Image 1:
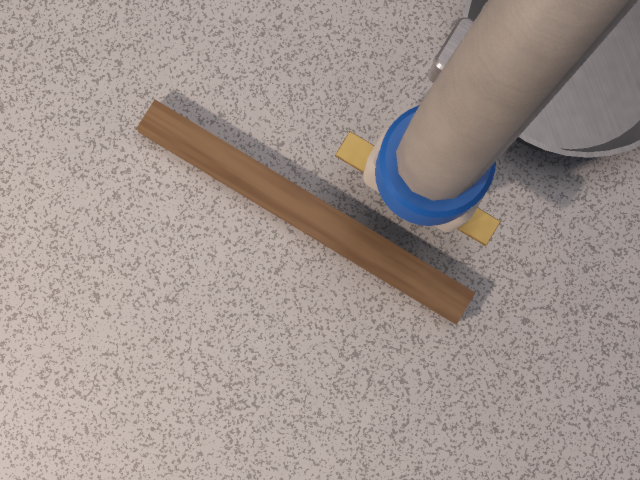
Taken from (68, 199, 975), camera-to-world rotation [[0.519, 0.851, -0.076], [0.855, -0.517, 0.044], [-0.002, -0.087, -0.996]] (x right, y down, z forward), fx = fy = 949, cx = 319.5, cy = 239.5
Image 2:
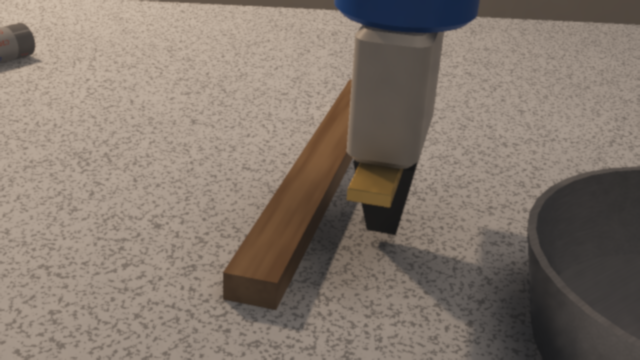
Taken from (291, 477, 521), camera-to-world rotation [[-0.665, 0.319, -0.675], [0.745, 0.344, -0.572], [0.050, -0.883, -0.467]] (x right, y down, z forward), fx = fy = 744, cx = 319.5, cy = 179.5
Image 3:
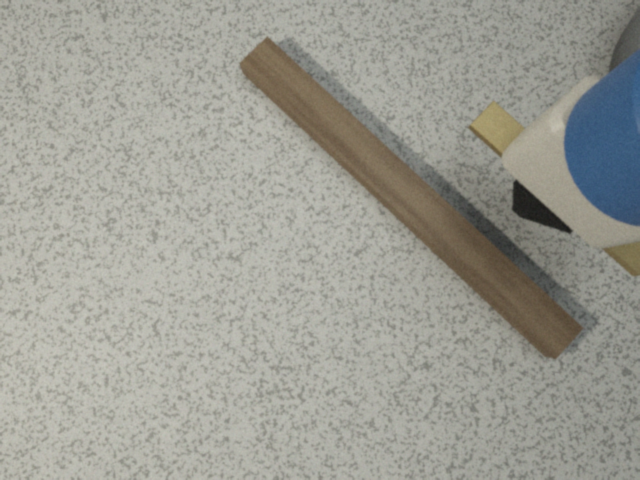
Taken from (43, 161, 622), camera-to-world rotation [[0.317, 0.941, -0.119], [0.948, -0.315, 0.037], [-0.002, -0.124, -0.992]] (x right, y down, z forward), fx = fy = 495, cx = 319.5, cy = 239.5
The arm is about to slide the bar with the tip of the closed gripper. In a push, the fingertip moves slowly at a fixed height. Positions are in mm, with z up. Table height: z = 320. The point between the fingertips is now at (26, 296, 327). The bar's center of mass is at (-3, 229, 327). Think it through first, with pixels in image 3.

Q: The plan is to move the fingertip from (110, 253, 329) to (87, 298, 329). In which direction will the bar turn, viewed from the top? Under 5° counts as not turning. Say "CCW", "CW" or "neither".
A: Center of mass: (403, 193)
Path: (508, 362) to (565, 299)
Looking along the push, its line passes 112 mm right of the center of mass.
Pushing on the right turns it counterclockwise.
Answer: CCW
